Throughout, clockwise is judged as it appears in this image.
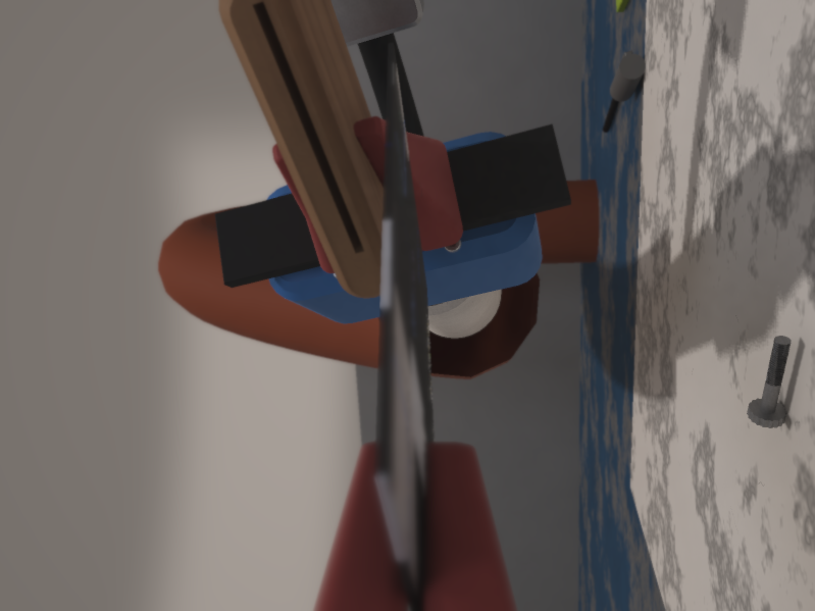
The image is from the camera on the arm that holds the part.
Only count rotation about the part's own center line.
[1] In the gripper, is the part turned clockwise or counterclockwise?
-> Counterclockwise
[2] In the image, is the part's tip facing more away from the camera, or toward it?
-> Away
